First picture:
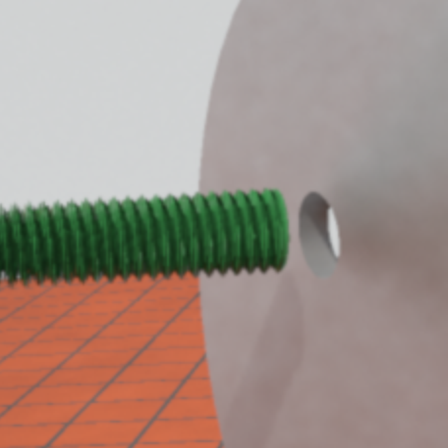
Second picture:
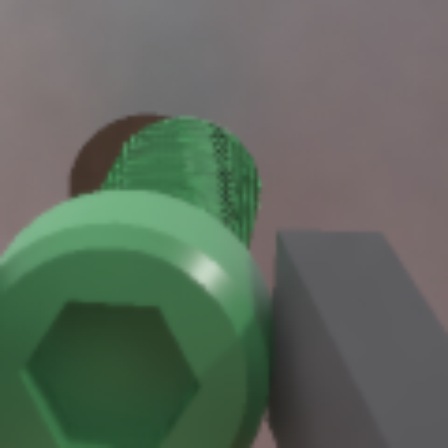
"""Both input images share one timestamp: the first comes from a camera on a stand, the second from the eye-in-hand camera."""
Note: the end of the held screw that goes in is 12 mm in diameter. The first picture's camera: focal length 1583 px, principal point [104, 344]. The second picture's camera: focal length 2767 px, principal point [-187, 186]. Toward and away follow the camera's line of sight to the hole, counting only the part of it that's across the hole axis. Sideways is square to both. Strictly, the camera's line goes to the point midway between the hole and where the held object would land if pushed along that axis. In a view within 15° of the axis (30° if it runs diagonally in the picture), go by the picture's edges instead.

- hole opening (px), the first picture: [318, 235]
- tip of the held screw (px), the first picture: [279, 230]
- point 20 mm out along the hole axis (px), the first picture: [185, 255]
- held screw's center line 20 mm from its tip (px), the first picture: [135, 238]
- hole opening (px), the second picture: [144, 188]
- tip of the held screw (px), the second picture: [185, 189]
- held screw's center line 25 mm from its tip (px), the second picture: [156, 263]
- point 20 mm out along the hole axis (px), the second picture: [172, 261]
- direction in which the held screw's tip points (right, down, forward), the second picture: [0.21, -0.21, 0.96]
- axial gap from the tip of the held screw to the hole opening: 6.9 mm
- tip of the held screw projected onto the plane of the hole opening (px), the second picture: [175, 165]
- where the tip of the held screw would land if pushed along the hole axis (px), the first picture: [324, 223]
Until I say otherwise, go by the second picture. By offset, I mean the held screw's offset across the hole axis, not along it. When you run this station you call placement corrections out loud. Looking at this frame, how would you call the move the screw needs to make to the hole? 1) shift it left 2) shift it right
1
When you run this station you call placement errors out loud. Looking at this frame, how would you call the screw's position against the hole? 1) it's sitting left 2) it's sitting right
2
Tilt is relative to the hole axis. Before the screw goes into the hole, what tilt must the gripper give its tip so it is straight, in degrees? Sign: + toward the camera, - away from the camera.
+8°
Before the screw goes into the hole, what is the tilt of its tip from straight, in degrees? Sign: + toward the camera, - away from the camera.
-8°
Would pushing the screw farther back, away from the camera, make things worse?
No
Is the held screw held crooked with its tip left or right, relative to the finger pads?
right
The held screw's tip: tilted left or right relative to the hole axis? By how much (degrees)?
9° right
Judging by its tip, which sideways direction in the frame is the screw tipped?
Right
